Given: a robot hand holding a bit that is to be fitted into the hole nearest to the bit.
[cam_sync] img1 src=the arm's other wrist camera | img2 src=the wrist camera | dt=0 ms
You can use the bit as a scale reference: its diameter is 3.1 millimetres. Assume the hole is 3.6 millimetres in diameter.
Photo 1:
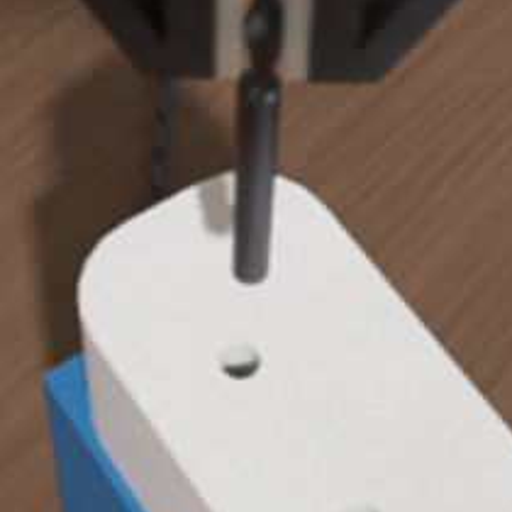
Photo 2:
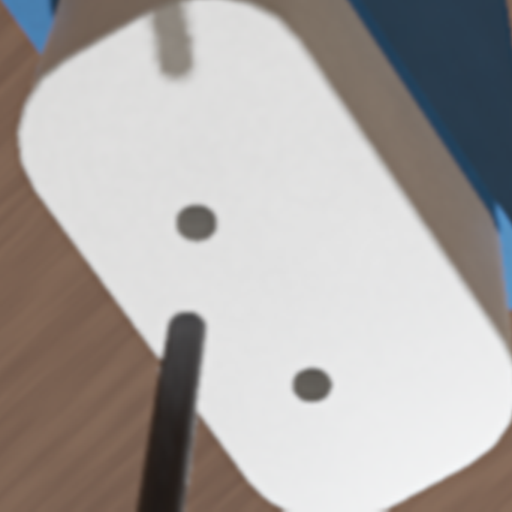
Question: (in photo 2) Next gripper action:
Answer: It's lined up and straight, so slide it straight in.
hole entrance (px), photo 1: (240, 360)
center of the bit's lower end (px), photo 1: (250, 270)
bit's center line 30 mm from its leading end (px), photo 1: (261, 28)
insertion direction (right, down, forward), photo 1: [-0.03, 0.64, 0.77]
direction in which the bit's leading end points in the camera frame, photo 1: [-0.03, 0.64, 0.77]
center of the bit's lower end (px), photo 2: (187, 326)
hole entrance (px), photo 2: (196, 223)
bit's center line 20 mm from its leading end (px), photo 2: (162, 497)
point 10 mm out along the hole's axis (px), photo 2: (186, 290)
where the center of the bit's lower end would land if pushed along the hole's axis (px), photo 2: (202, 224)
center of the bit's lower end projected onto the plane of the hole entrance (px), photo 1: (245, 361)
